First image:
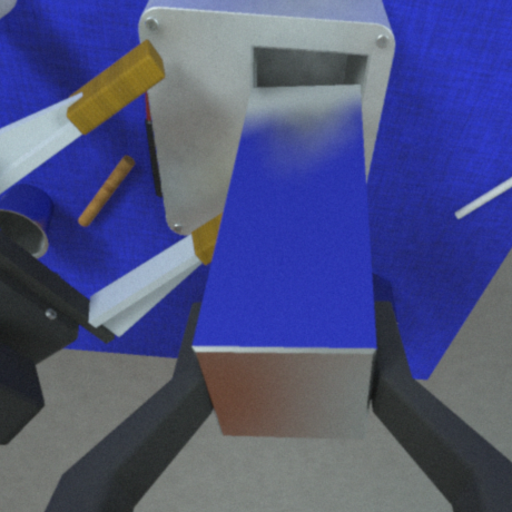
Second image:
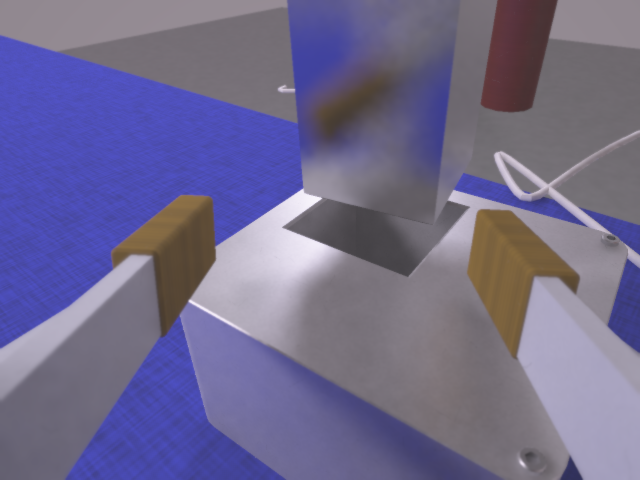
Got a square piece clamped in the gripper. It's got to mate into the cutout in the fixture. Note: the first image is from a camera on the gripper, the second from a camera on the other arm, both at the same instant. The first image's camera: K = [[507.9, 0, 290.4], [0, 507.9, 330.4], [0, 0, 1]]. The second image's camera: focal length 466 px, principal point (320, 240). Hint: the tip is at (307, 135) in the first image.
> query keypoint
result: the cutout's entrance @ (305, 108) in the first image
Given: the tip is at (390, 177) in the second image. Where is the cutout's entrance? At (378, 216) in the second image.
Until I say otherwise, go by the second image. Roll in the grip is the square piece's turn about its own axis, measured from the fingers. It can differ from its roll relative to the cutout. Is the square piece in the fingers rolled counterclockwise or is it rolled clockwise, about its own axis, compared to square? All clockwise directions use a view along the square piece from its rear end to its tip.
Counterclockwise
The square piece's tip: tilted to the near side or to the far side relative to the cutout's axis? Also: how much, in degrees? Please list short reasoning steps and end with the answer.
Tip at (390, 177)
30 mm back along its center line: (395, 81)
If it were straight, that would be at (397, 79)
The difference has a component of 1.8 px to the near side
At about 1.05 px/mm, that's 1.8 / 1.05 = 1.7 mm
Its rear end leans asin(1.7 / 30) = 3° that way, so its tip points to the far side
=> 3 degrees to the far side
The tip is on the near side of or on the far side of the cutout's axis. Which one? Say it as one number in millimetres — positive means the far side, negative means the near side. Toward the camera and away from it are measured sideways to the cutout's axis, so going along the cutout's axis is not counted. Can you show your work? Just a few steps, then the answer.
The second image: tip at (390, 177), cutout at (378, 216)
The first image: tip at (307, 135), cutout at (305, 108)
Let g be the gap along the axis, d the offset away from the second image's camera, and s the offset to the right in the second image
s ≈ 3.1 mm
In the second image it looks 12.5 mm out along the axis: 0.85 g + 0.53 d - 0.01 s = 12.5
In the first image it looks 0.1 mm across the axis (right is positive): 0.94 d + 0.33 s = 0.1
Solving: g = 15.4 mm, d = -1.0 mm
=> -1.0
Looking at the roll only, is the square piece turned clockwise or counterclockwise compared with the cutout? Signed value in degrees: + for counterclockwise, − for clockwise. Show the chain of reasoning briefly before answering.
Across its tip, its midline runs from (336, 165) to (451, 190)
Matched to the cutout, that would run from (339, 162) to (448, 194)
So it's rolled about 7° counterclockwise
=> +7
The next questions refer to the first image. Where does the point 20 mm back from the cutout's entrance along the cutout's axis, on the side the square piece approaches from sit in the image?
(307, 134)
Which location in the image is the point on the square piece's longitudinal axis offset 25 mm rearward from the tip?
(304, 171)
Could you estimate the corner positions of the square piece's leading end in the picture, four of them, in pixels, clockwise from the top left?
(254, 88), (358, 85), (353, 177), (264, 178)
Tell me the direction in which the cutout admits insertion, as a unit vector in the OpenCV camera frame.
[0.00, -0.77, 0.64]
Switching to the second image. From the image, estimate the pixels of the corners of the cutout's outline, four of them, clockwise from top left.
(285, 227), (357, 175), (466, 207), (408, 274)
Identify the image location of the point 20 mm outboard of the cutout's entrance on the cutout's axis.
(381, 162)
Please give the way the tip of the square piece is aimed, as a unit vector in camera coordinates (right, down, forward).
[0.05, 0.79, 0.61]
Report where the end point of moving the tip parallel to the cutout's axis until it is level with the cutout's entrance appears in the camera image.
(387, 219)
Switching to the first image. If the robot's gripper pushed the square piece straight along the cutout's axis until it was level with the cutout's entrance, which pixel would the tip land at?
(306, 116)
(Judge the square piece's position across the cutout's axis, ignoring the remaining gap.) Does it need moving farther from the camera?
No.
